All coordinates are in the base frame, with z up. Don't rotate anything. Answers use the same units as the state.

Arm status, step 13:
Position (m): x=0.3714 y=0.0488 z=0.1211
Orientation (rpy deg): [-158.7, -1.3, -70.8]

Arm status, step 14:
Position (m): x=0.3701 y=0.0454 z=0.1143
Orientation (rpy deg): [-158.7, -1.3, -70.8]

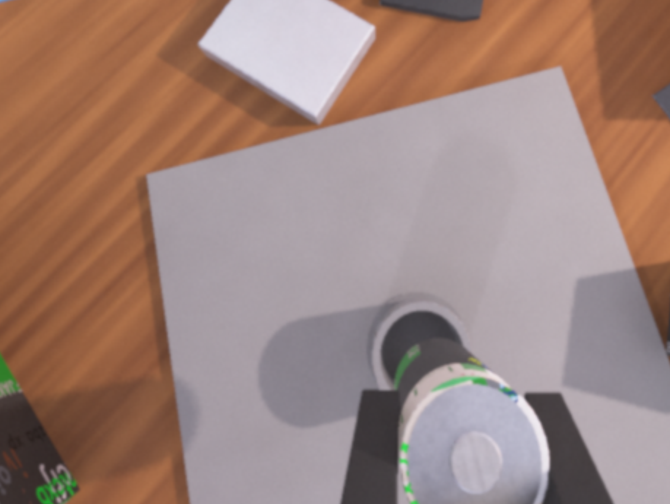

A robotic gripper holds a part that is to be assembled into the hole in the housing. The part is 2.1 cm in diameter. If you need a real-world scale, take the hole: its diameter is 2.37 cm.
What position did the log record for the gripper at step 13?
x=0.3714 y=0.0488 z=0.1211

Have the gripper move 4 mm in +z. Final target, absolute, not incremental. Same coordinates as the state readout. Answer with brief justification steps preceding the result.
Now at x=0.3701 y=0.0454 z=0.1143
Move by x=0.0000 y=0.0000 z=0.0040
x: 0.3701 + 0.0000 = 0.3701
y: 0.0454 + 0.0000 = 0.0454
z: 0.1143 + 0.0040 = 0.1183
Answer: x=0.3701 y=0.0454 z=0.1183
